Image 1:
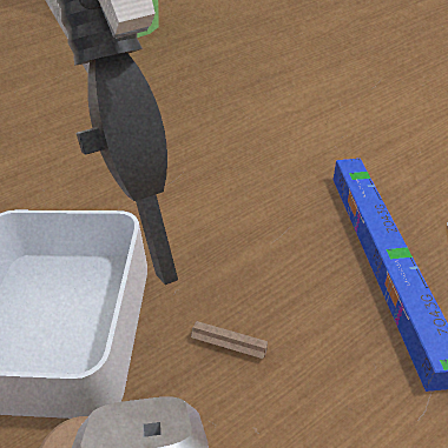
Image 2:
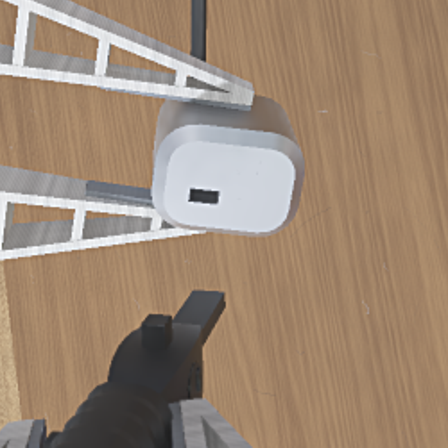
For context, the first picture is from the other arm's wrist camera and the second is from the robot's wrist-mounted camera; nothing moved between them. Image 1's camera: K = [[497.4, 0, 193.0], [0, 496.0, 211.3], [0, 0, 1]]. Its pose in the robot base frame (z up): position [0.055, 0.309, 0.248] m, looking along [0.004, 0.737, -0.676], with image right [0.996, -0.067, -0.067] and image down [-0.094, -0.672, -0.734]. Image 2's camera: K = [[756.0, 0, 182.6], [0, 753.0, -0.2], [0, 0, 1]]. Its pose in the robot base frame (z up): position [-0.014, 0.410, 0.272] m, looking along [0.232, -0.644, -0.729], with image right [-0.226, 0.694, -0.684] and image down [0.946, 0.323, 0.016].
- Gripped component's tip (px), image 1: [166, 277]
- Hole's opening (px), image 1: [152, 429]
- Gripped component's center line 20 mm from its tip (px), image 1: [132, 148]
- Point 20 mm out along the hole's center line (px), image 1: [139, 291]
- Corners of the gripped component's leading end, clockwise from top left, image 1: [155, 275], [168, 270], [178, 280], [165, 285]
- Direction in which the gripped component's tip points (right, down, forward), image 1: [0.22, 0.93, 0.29]
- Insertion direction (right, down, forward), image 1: [0.09, 0.99, -0.05]
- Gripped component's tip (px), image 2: [209, 297]
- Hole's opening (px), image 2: [204, 196]
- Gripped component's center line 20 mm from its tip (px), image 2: [166, 366]
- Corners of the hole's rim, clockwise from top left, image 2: [190, 188], [219, 191], [217, 204], [188, 201]
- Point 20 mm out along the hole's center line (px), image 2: [210, 265]
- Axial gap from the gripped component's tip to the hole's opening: 21.6 mm
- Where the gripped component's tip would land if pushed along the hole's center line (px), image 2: [203, 218]
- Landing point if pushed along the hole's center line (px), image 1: [180, 424]
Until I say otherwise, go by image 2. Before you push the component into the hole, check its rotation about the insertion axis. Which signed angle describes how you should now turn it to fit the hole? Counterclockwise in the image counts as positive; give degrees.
-12°
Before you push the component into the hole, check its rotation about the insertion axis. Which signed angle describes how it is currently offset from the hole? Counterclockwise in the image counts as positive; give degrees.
+12°
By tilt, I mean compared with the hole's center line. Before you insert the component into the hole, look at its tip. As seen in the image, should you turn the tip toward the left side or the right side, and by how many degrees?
The left side, 17 degrees
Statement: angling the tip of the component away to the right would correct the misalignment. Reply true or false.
false
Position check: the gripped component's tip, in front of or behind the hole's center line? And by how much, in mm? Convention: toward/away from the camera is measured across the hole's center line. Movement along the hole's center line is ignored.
4.2 mm behind
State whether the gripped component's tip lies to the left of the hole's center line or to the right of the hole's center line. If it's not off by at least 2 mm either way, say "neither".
neither
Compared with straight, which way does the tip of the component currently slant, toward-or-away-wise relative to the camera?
Away from the camera
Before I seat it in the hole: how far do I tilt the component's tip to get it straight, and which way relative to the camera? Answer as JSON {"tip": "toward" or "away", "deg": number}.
{"tip": "toward", "deg": 14}
